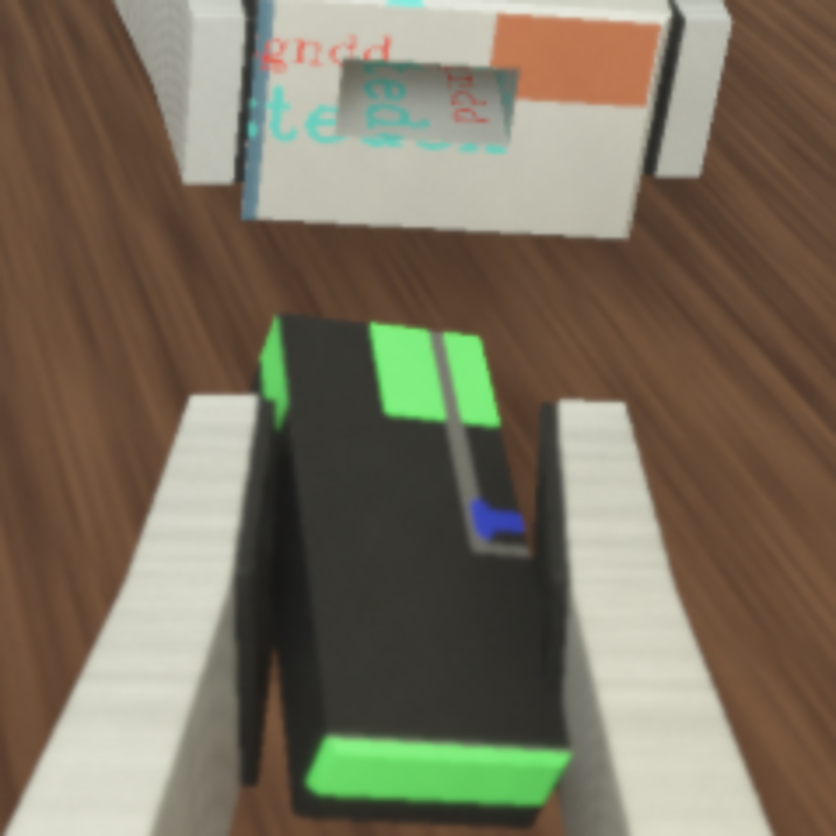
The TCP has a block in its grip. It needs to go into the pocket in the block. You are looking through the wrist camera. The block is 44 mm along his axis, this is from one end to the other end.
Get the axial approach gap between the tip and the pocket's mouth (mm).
43.7
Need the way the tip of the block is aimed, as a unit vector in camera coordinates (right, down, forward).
[-0.16, -0.57, 0.81]
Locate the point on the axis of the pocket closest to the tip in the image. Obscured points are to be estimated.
(455, 356)
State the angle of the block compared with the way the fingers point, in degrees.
13
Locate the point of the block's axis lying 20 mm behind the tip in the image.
(392, 530)
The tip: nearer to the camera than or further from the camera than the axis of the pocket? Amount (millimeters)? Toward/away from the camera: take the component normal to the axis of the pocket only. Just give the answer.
1.0 mm nearer
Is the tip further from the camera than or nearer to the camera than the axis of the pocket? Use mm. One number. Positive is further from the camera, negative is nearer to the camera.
-1.0
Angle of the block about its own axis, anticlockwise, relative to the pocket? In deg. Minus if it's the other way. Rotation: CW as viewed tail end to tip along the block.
-11
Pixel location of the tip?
(363, 355)
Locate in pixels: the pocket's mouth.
(426, 102)
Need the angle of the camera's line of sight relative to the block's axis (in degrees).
46
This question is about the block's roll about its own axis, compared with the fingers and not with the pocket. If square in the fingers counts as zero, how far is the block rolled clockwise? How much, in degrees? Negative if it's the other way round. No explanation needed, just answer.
+17
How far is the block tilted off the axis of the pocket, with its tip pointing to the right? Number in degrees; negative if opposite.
-4
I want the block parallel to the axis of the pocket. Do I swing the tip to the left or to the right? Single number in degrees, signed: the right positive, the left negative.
+4
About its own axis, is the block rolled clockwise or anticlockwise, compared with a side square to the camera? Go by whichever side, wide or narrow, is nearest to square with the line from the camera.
clockwise
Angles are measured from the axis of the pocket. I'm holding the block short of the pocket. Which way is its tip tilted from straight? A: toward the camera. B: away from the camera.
A
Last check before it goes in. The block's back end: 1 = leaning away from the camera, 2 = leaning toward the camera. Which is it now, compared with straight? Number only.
1
